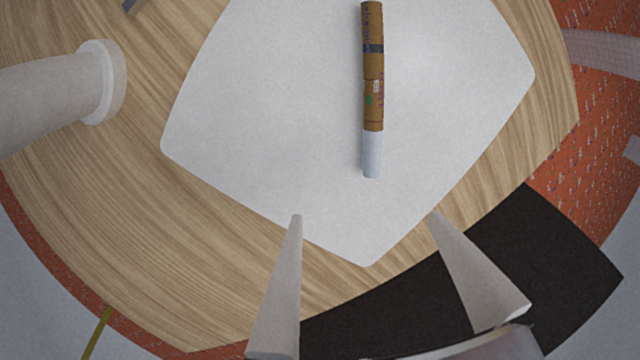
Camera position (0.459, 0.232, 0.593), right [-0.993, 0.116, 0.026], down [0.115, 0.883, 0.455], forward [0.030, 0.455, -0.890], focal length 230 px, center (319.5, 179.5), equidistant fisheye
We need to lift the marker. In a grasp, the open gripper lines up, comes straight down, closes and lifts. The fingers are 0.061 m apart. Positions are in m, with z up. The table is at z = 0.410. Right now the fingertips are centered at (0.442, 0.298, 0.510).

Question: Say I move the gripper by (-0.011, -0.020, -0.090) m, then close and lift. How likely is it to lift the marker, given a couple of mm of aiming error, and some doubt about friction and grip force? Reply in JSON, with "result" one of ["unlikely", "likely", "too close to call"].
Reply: {"result": "too close to call"}

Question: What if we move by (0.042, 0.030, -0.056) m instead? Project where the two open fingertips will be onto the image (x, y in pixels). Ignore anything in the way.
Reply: (256, 213) and (338, 213)

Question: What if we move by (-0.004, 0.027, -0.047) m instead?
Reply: (316, 210) and (401, 208)

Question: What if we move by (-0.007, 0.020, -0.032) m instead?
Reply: (320, 214) and (413, 212)

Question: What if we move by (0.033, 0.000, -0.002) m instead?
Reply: (236, 224) and (362, 224)

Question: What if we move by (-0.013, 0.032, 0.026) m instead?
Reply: (340, 306) and (456, 290)

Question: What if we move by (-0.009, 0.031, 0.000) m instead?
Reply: (329, 265) and (433, 257)
